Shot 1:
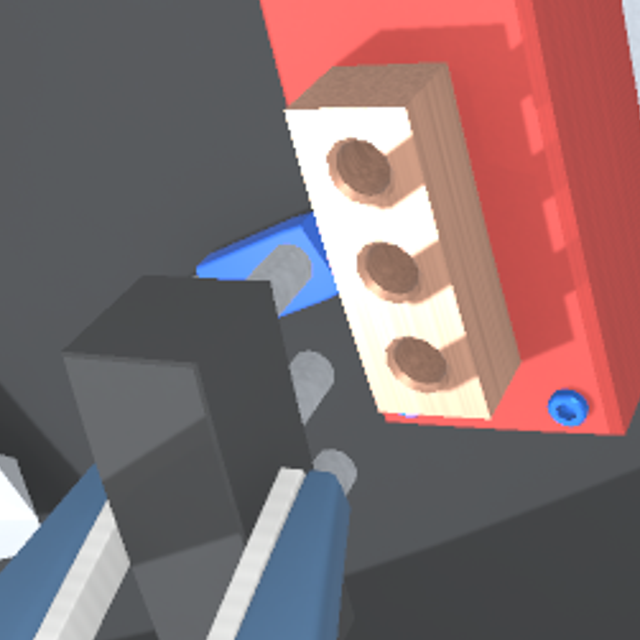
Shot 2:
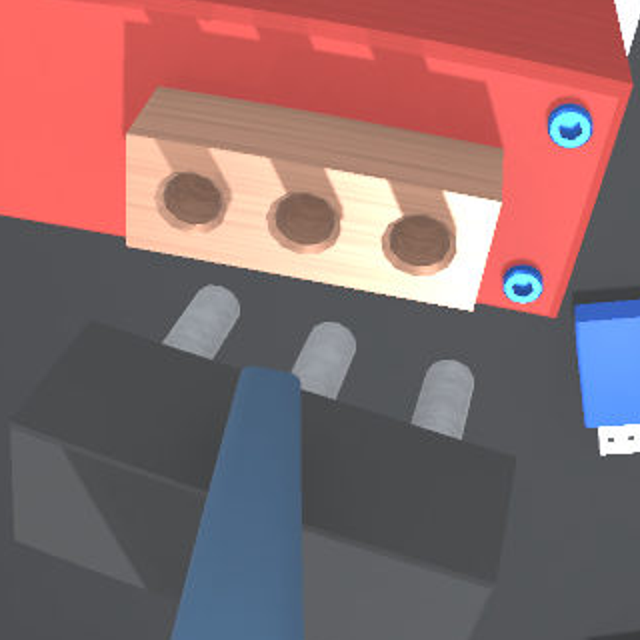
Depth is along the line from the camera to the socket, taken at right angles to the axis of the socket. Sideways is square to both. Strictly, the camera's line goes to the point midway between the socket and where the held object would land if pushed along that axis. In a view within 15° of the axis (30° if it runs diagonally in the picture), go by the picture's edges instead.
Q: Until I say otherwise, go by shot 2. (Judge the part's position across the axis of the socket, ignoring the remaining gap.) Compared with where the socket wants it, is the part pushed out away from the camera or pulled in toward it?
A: Pushed out
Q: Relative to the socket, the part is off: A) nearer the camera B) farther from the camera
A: B
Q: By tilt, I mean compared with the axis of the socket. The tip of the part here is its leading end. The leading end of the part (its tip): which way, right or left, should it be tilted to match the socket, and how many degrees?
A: Left, 7°
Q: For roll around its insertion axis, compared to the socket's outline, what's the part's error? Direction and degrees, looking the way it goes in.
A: Clockwise 4°
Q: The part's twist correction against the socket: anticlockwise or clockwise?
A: The twist correction is anticlockwise.
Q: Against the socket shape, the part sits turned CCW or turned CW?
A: CW
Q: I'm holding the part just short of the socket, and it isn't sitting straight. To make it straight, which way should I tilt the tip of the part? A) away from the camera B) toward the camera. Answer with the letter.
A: B
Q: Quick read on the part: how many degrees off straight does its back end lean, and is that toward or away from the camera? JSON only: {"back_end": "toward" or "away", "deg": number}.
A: {"back_end": "toward", "deg": 6}
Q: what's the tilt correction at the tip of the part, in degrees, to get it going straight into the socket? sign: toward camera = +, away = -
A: +6°
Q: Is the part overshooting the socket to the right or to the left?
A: right
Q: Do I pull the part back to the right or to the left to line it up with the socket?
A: left
